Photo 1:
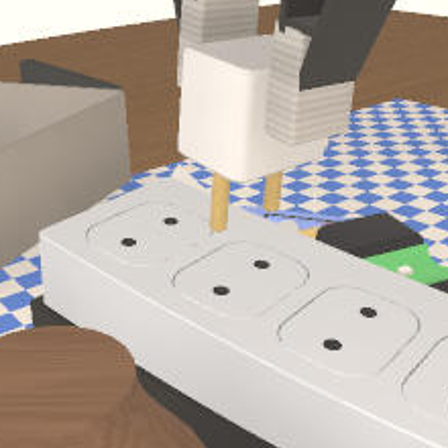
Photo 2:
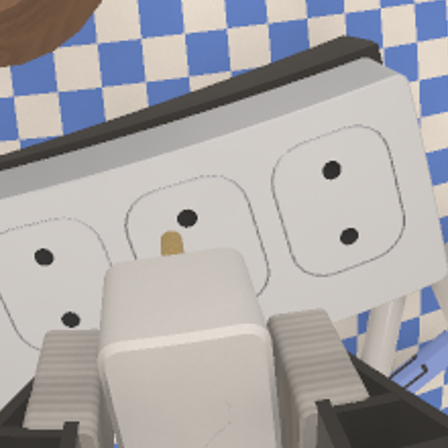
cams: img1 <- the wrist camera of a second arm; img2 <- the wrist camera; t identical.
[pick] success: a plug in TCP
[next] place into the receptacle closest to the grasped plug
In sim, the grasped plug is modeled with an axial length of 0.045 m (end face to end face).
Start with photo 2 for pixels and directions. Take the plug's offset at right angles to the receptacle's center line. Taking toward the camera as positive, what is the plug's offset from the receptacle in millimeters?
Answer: 6 mm

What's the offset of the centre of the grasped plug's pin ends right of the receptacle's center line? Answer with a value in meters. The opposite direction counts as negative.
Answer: -0.005

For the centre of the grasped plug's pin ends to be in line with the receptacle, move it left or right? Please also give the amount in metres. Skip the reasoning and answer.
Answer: Right, 0.005 m

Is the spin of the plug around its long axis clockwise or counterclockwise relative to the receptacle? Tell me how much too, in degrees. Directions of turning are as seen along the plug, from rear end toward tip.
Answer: Clockwise, 9°

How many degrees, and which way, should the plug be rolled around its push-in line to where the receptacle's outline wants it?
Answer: 9° counterclockwise.

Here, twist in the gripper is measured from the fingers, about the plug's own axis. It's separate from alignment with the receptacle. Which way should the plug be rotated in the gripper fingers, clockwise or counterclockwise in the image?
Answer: Clockwise
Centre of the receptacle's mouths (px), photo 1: (242, 277)
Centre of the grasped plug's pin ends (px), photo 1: (245, 218)
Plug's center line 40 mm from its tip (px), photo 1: (259, 71)
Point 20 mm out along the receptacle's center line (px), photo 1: (247, 215)
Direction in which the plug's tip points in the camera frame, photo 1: [-0.13, 0.93, 0.33]
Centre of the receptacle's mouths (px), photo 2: (198, 251)
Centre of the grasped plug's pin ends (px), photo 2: (177, 278)
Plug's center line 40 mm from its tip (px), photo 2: (192, 398)
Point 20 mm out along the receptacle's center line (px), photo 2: (205, 291)
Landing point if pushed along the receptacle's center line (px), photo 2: (172, 233)
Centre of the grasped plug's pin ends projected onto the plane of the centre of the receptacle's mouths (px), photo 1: (239, 292)
